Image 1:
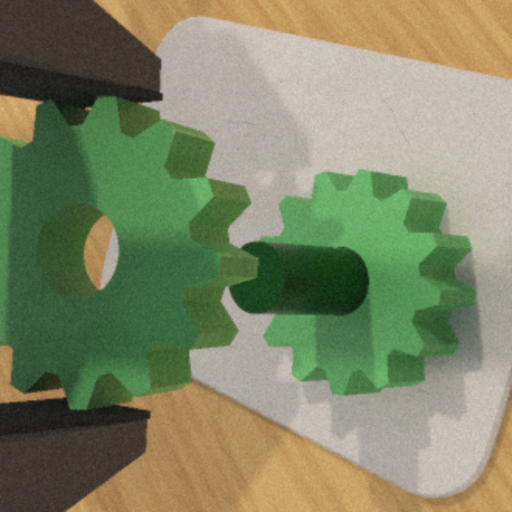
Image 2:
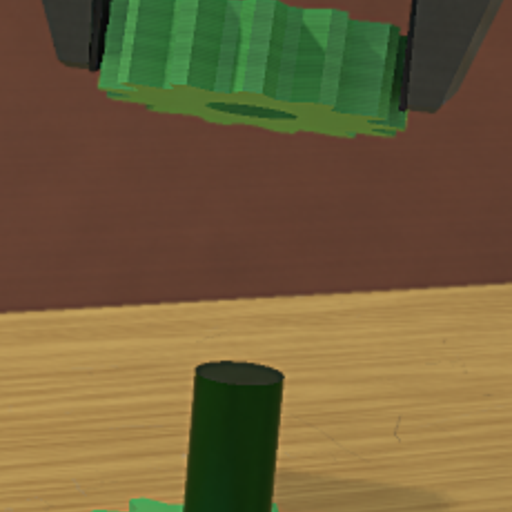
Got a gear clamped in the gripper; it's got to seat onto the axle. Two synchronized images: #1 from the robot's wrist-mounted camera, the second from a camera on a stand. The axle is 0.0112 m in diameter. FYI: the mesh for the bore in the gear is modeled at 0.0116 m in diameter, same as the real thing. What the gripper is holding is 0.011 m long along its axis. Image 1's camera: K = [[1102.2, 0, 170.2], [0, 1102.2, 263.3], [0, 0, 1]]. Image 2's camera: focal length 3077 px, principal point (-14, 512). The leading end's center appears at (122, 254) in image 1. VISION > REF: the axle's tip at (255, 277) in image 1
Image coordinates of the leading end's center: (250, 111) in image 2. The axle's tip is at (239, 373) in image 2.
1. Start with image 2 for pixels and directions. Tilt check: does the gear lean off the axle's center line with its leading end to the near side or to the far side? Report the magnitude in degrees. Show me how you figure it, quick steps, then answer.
If it were straight, the gear would be seen about 80° from end-on
It's seen about 97° from end-on
Its rear end leans 97 - 80 = 17° to the far side, so its leading end points to the near side
Answer: near side, 17 deg
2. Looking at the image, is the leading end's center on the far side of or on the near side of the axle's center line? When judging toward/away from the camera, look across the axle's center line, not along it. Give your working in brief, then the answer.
Image 2: leading end at (250, 111), axle at (239, 373)
Image 1: leading end at (122, 254), axle at (255, 277)
Let g be the gap along the axis, d the offset away from image 2's camera, and s the offset to the right in image 2
s ≈ -1.5 mm
In image 2 it looks 32.2 mm out along the axis: 0.97 g + 0.26 d = 32.2
In image 1 it looks 17.3 mm out along the axis: 0.64 g - 0.76 d - 0.15 s = 17.3
Solving: g = 32.0 mm, d = 4.5 mm
Answer: far side
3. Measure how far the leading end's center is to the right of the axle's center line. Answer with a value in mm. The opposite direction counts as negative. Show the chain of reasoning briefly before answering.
Leading end at (250, 111), axle at (239, 373)
Gap along the axis ≈ 32.2 mm
Pushed straight on, it lands at (228, 363)
Its miss has a component of 11.9 px left
Scale that way ≈ 7.98 px/mm
Offset = 11.9 / 7.98 = 1.5 mm
Answer: -1.5
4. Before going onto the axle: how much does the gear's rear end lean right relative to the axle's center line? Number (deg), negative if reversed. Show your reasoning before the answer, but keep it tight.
Leading end at (250, 111)
10 mm back along its center line: (262, 30)
If it were straight, that would be at (258, 30)
The difference has a component of 4.7 px right
At about 8.18 px/mm, that's 4.7 / 8.18 = 0.6 mm
Its rear end leans asin(0.6 / 10) = 3° that way, so its leading end points left
Answer: 3
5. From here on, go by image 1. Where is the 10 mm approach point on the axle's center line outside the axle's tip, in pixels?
(212, 275)
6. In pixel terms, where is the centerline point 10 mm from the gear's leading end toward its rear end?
(81, 251)
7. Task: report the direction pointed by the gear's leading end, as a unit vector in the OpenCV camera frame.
[0.45, 0.03, 0.89]
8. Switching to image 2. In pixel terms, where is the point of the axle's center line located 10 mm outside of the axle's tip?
(246, 295)
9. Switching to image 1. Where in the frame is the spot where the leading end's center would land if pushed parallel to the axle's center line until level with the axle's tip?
(277, 263)
